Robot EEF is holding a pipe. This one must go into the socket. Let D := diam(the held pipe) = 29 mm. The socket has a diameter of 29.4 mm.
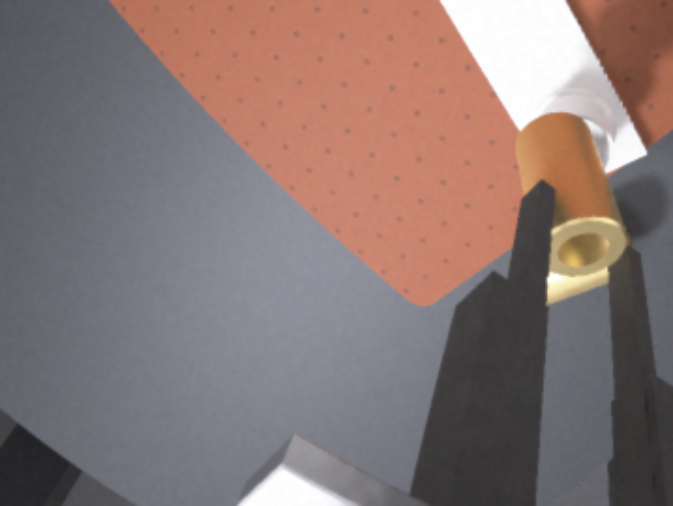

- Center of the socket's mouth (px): (573, 152)
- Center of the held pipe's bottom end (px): (553, 142)
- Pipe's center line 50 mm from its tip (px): (582, 246)
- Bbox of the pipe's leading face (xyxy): [515, 111, 591, 171]
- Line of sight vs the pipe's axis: 42°
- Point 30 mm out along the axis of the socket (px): (572, 189)
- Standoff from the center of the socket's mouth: 11.2 mm
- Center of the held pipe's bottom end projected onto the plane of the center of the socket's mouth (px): (555, 130)
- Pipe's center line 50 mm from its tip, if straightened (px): (547, 214)
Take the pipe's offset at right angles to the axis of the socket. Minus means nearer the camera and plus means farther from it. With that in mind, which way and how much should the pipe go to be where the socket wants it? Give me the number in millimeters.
+8.9 mm
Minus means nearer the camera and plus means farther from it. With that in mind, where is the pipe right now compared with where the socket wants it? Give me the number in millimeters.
-8.9 mm
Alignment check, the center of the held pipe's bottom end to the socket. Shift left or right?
Right
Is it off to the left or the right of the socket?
left
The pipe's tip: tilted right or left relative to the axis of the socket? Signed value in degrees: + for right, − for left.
-13
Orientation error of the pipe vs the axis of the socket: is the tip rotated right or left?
Left
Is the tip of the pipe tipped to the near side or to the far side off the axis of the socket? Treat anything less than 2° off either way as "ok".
Near side
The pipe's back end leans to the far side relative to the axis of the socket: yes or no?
Yes
